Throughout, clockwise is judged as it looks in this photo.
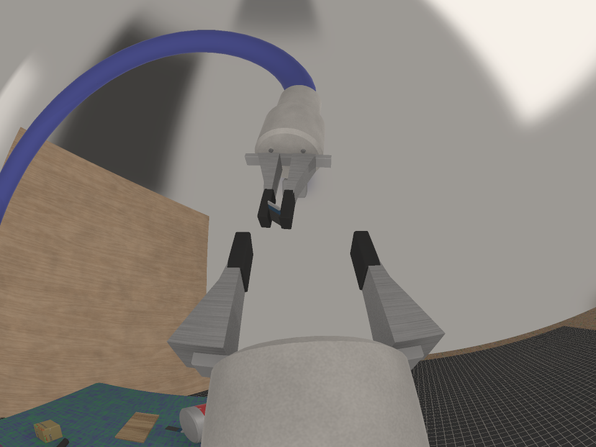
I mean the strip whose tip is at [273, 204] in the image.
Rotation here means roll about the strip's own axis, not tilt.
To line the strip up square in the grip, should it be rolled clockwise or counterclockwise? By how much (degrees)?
28° counterclockwise

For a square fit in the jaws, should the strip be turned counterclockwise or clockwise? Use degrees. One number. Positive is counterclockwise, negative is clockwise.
28
